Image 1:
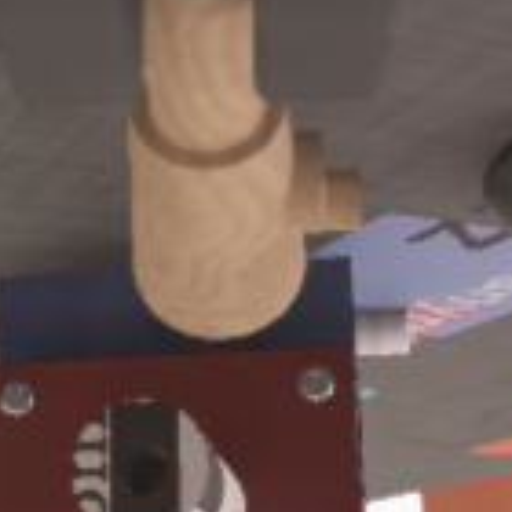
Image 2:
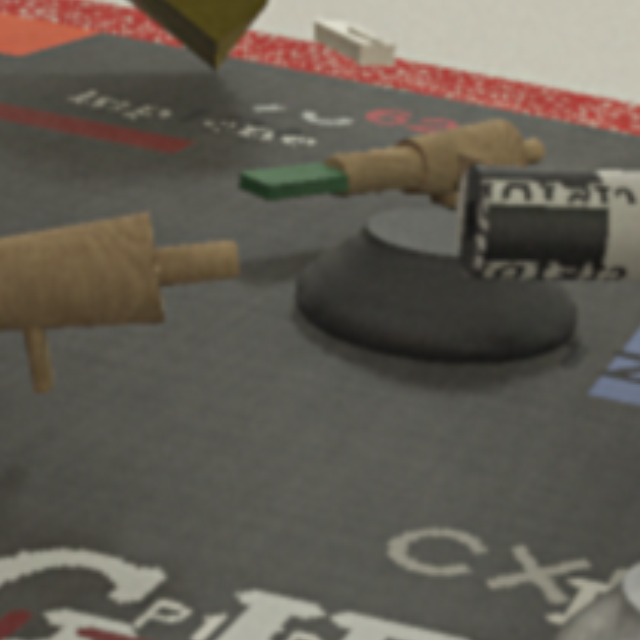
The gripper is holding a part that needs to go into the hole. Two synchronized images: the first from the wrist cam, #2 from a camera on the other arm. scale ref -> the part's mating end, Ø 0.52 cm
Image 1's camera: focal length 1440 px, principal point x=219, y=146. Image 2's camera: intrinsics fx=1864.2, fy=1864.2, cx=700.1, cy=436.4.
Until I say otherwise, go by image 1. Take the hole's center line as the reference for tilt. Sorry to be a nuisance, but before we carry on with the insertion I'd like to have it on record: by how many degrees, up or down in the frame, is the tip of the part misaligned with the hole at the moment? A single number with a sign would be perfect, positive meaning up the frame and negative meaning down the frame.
-10°
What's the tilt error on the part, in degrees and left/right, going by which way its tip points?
4° left
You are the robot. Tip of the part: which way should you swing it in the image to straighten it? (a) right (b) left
a
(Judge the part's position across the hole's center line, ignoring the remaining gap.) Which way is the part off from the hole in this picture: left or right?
right
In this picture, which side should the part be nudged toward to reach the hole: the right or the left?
It should be nudged toward the left.
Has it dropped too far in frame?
No
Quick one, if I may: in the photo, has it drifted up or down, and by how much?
Up, 10.6 mm
